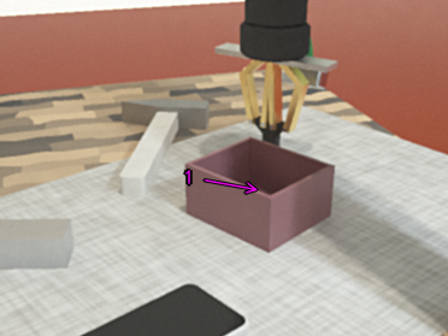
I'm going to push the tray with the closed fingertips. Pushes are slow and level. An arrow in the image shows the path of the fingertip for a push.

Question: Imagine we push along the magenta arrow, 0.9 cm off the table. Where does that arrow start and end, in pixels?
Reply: From (204, 180) to (256, 189)

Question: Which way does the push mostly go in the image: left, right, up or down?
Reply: right

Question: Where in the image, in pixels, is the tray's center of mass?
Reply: (258, 195)

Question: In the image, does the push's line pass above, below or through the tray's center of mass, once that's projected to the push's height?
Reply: Above it

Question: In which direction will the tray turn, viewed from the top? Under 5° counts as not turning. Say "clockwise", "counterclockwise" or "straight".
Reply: clockwise
